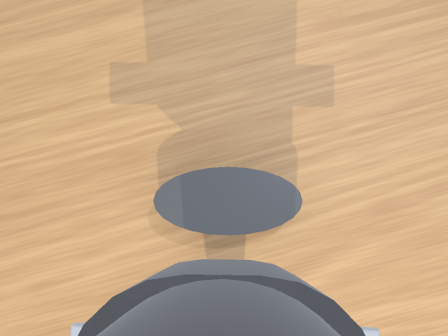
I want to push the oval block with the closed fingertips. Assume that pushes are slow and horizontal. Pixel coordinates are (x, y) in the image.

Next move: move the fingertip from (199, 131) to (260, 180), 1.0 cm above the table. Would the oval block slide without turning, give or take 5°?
No
